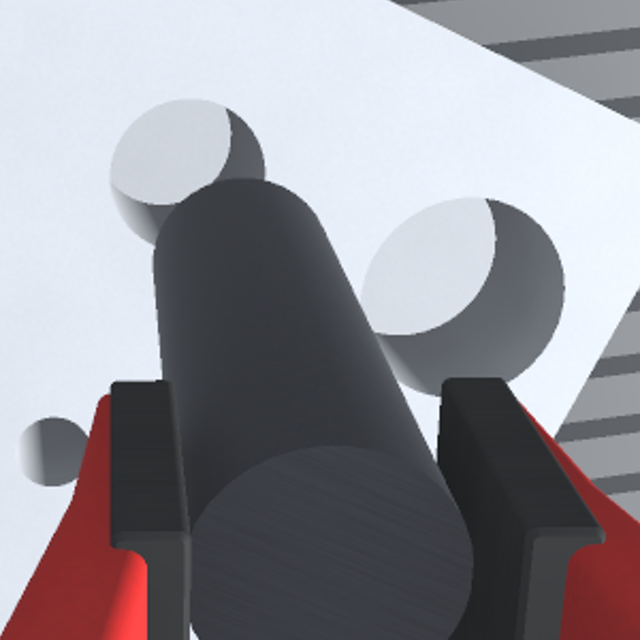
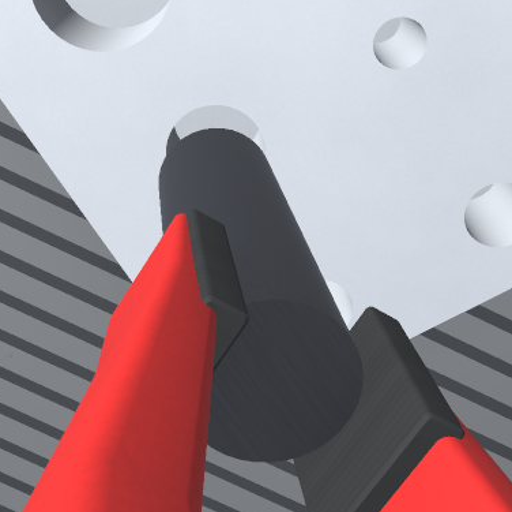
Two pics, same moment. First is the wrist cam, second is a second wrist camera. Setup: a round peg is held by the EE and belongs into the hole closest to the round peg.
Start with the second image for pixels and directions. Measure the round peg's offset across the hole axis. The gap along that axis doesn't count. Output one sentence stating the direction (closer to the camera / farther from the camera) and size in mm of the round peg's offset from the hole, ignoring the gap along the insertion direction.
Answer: The round peg is 5.2 mm closer to the camera.
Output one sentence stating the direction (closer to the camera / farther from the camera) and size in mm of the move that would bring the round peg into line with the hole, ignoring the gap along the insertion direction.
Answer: Move it 5.2 mm farther from the camera.
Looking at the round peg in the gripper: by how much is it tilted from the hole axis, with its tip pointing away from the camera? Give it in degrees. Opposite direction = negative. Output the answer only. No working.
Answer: 0.7
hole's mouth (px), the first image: (187, 176)
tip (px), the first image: (241, 262)
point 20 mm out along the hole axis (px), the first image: (206, 205)
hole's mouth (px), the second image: (215, 152)
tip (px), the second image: (214, 182)
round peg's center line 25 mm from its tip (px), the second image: (227, 227)
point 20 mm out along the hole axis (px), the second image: (214, 179)
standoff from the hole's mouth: 3.54 cm
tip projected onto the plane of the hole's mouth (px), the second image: (216, 134)
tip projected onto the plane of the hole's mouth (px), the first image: (202, 202)
